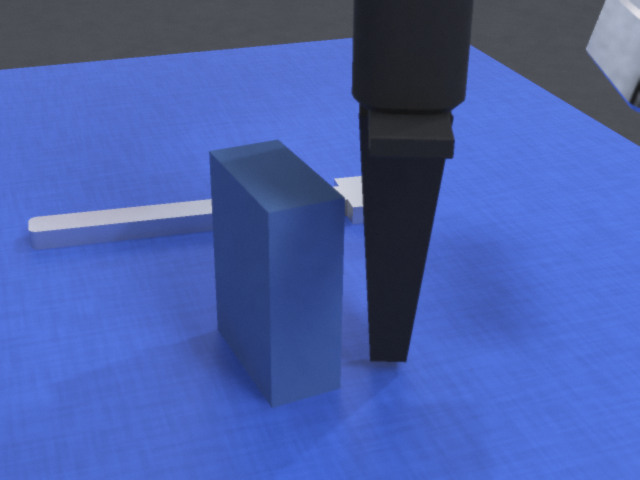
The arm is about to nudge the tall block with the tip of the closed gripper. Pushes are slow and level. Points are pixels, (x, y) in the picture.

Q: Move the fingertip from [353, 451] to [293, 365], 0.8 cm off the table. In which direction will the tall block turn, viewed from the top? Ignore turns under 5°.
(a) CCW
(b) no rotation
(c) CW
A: b
